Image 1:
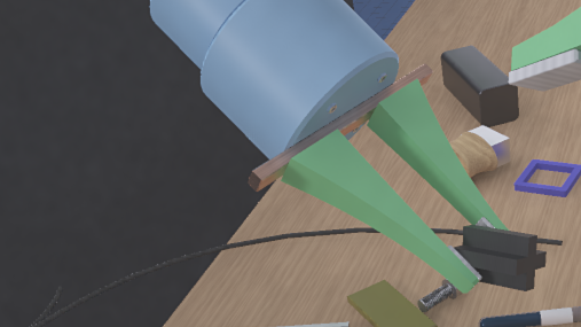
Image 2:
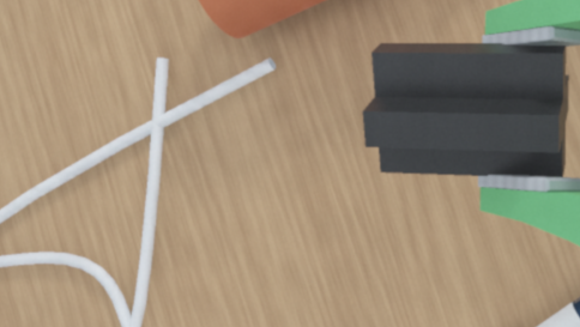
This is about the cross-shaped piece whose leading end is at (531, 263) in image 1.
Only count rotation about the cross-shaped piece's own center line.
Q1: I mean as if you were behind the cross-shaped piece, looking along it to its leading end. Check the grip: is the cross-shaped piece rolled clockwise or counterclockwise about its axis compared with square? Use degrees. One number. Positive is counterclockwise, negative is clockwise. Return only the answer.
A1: 21
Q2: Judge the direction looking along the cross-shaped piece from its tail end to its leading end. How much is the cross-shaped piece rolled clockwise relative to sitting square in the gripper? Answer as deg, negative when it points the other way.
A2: -21
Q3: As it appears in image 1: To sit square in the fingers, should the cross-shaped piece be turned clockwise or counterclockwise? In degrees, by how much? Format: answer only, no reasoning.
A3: 21 degrees counterclockwise
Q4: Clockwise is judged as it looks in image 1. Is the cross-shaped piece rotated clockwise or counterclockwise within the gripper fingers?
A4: clockwise
